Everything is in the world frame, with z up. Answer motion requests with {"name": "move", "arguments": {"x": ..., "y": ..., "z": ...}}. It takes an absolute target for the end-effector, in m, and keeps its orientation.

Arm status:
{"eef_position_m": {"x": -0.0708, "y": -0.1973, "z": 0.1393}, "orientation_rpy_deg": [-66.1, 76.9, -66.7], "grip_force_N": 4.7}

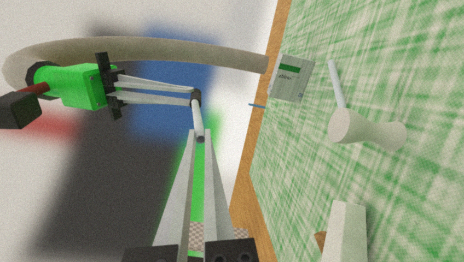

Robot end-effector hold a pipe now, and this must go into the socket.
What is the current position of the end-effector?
{"x": -0.0708, "y": -0.1973, "z": 0.1393}
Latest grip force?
4.7 N
